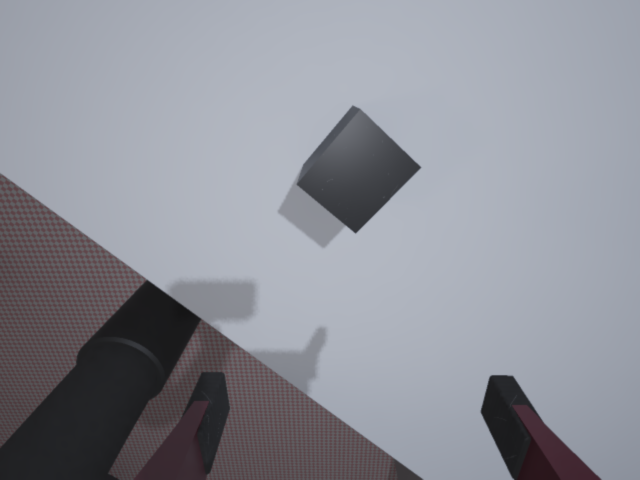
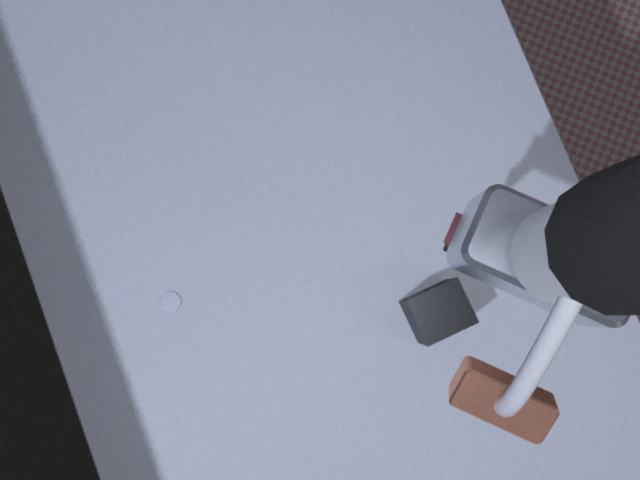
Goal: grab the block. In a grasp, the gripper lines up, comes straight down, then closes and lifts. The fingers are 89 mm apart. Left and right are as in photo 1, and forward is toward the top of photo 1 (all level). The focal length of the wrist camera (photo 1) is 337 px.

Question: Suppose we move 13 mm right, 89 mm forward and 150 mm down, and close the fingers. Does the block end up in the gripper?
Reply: No.
